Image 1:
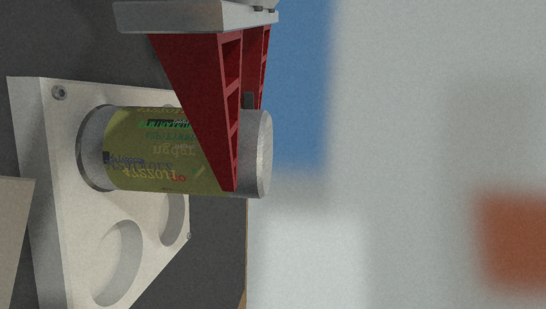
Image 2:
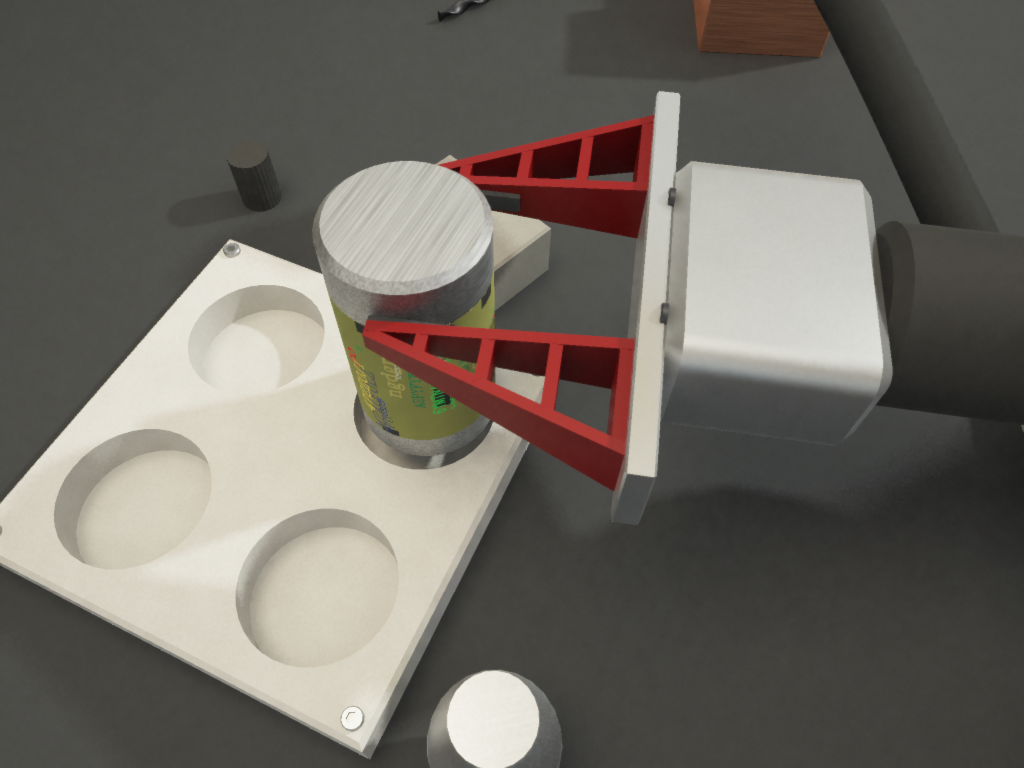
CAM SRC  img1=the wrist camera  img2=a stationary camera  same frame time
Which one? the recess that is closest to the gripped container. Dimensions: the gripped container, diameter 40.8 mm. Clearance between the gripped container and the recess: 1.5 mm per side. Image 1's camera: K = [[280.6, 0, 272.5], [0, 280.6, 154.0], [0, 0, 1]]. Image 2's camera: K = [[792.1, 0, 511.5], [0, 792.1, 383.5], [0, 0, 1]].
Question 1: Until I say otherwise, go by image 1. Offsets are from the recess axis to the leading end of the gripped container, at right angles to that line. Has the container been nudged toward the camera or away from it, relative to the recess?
Toward it
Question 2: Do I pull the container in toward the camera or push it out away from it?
Push it out away from the camera, 2 mm.
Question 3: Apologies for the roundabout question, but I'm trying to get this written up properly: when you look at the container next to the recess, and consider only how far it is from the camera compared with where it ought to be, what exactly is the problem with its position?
It's too close to the camera
